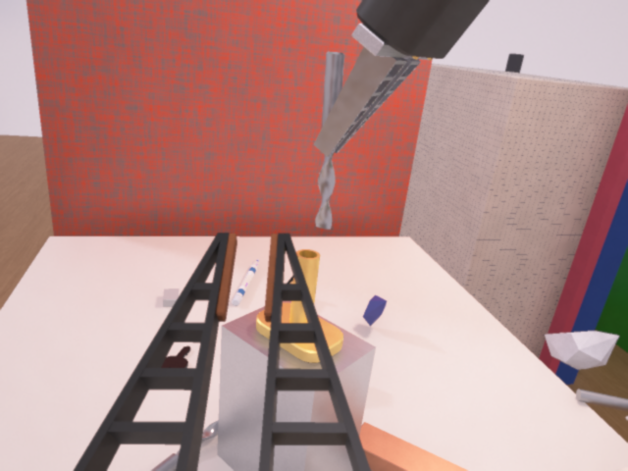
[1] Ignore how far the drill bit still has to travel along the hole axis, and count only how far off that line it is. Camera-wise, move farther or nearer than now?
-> Nearer

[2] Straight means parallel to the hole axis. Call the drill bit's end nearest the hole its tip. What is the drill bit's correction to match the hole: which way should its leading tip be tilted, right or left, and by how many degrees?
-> Left, 3 degrees

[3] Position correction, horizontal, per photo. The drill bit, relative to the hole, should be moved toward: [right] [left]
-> Left

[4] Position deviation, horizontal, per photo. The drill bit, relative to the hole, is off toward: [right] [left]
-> Right
